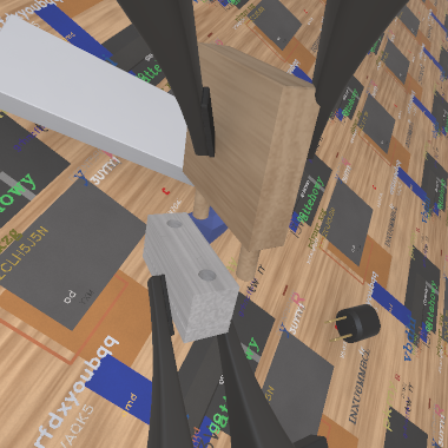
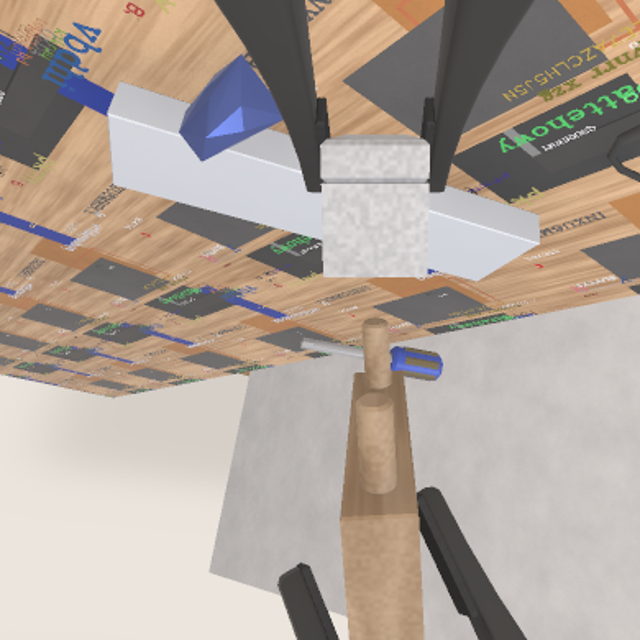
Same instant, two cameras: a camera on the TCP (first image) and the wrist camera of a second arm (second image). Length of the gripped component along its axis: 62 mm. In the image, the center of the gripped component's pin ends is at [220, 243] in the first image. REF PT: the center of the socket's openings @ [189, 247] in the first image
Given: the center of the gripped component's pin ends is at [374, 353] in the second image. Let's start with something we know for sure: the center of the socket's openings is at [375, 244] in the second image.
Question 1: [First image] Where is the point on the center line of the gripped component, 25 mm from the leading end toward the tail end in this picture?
[231, 179]
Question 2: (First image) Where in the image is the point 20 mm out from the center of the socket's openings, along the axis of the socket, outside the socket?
[197, 204]
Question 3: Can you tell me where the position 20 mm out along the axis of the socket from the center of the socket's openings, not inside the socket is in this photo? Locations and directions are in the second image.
[375, 327]
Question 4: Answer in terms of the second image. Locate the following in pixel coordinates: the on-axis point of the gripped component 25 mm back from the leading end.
[381, 469]
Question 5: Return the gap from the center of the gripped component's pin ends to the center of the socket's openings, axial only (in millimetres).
16.9
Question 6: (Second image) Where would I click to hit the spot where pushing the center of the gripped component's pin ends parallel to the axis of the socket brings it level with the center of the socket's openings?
[374, 269]
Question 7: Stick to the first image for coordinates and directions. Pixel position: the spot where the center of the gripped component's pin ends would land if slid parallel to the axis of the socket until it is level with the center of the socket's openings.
[211, 281]
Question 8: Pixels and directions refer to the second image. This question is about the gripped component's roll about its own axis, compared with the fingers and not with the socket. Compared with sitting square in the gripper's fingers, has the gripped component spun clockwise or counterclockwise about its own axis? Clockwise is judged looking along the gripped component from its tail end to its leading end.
Counterclockwise
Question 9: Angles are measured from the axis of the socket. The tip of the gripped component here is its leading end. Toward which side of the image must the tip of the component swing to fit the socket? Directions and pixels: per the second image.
Right
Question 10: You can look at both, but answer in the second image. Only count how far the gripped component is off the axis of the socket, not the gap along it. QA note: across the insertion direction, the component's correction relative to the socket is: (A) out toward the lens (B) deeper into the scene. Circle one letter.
B
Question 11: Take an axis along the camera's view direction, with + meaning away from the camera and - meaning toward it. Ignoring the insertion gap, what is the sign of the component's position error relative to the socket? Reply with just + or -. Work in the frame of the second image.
-
